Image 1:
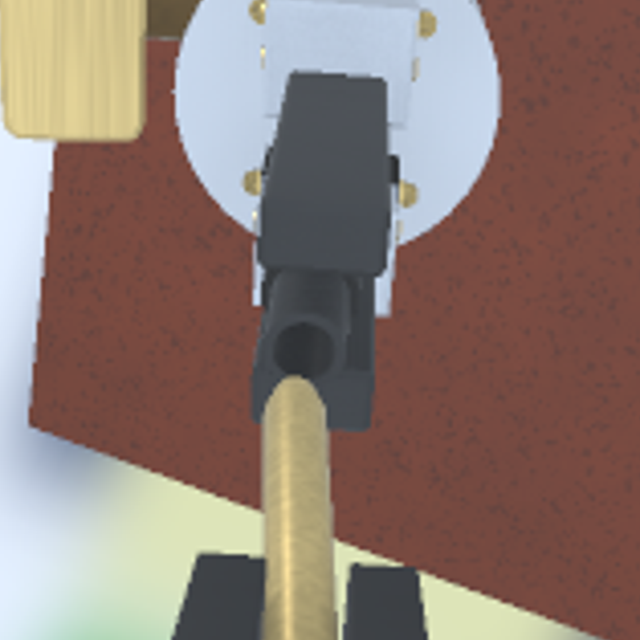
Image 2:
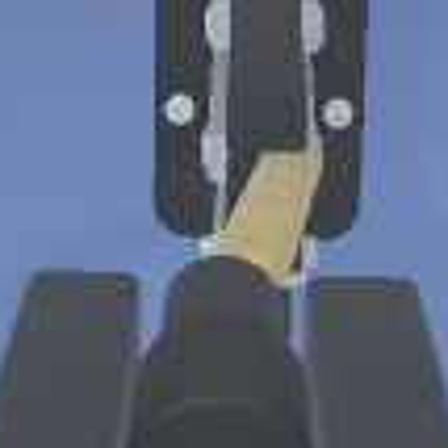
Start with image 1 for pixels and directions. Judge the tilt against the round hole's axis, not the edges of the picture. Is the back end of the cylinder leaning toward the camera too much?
No
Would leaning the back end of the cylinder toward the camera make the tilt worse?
No
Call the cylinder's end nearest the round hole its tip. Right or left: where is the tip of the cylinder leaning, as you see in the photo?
left
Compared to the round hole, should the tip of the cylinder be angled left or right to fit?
Right.
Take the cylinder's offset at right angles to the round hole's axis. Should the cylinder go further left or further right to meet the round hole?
right
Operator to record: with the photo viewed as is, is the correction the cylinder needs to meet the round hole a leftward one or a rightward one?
Rightward
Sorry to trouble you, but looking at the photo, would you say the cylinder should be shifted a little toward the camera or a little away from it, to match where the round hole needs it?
toward
